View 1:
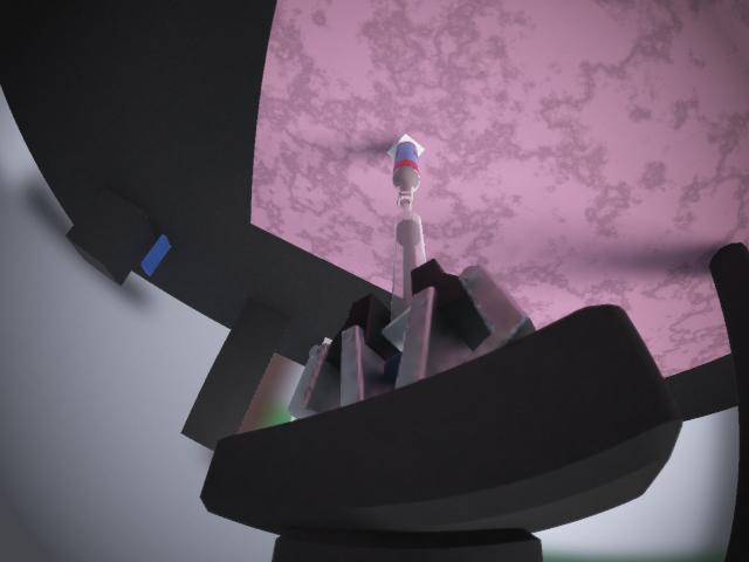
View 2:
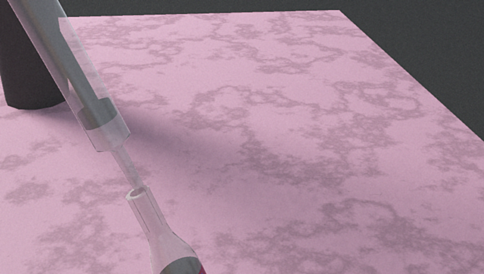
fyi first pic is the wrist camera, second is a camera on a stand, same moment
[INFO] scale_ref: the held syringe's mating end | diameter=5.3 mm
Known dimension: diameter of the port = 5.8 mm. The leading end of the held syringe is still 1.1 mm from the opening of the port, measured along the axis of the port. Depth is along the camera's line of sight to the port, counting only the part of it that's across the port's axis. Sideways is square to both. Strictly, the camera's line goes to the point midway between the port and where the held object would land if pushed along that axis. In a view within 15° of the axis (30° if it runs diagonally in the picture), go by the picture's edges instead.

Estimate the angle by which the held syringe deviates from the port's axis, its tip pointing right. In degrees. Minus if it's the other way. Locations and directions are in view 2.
+2
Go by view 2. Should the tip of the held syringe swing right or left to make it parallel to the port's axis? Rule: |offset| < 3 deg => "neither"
neither
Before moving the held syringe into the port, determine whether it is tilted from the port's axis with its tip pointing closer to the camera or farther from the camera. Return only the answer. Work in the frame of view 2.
closer
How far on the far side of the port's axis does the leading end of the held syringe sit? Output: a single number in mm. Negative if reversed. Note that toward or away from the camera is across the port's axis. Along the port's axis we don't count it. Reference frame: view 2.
+1.7
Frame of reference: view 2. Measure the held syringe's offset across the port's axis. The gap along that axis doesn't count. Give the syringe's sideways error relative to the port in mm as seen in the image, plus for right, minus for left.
+1.4 mm
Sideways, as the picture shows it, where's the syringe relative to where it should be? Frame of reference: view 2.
Too far right
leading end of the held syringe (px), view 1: [407, 206]
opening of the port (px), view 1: [404, 203]
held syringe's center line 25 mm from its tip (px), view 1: [408, 226]
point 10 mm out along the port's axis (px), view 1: [404, 210]
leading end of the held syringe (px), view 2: [138, 186]
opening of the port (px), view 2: [137, 192]
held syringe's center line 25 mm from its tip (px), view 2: [106, 130]
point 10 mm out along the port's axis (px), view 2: [125, 170]
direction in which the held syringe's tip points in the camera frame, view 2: [0.38, 0.84, 0.39]
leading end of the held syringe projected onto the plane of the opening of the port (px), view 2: [139, 188]
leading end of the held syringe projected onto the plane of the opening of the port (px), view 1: [407, 205]
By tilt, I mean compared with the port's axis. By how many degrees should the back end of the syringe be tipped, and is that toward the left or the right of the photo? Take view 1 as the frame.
2°, toward the left.
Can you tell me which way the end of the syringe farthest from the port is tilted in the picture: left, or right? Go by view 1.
Right
